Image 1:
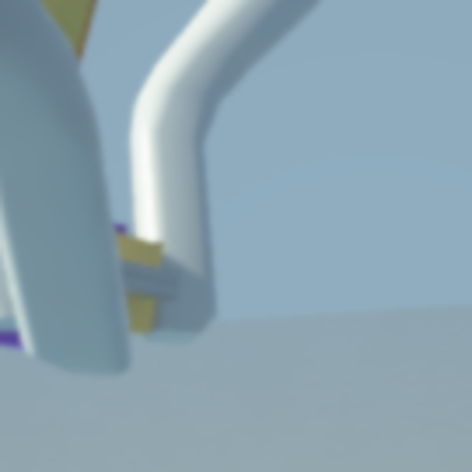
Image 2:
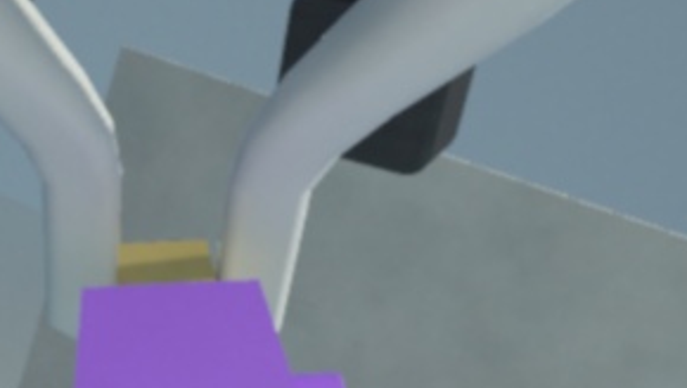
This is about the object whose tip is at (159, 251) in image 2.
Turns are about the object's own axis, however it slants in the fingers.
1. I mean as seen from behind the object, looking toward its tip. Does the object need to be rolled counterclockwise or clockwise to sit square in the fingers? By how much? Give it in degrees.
clockwise, 4.8°
